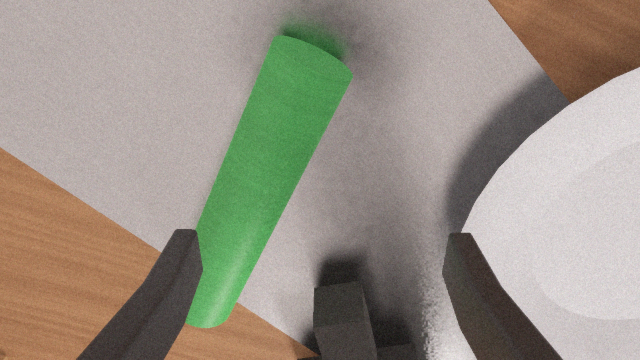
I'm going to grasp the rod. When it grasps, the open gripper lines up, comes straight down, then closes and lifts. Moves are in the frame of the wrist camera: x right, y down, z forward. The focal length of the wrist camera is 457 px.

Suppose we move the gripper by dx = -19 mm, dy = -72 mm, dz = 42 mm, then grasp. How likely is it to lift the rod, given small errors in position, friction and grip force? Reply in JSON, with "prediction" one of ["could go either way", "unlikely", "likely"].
{"prediction": "unlikely"}
